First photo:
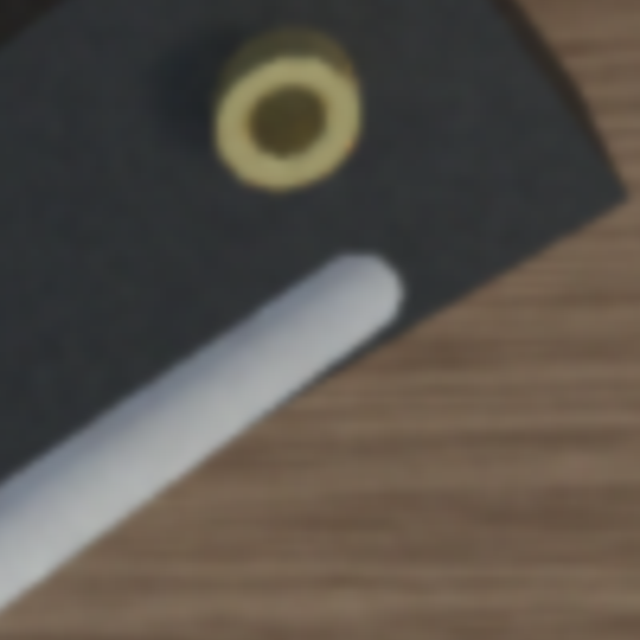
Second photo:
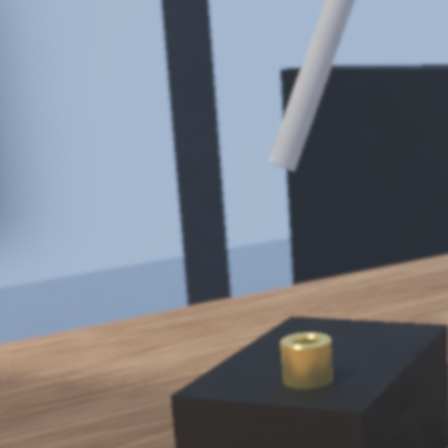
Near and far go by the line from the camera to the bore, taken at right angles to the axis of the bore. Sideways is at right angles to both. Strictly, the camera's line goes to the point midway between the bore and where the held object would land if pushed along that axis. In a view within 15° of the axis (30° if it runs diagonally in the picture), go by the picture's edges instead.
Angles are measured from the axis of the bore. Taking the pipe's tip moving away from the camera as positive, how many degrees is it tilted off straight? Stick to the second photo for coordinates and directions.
-9°

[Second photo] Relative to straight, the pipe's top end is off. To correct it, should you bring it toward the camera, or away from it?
toward

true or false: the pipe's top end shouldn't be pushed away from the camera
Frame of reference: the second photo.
true

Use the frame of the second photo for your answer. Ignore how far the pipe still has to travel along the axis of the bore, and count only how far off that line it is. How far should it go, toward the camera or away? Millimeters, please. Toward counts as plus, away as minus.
-1.7 mm

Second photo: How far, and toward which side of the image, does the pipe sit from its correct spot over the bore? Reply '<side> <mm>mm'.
left 3.7mm

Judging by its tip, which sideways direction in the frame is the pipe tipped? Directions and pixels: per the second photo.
Left

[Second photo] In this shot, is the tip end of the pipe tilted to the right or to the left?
It's tilted to the left.

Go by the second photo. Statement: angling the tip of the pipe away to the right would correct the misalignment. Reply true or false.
true
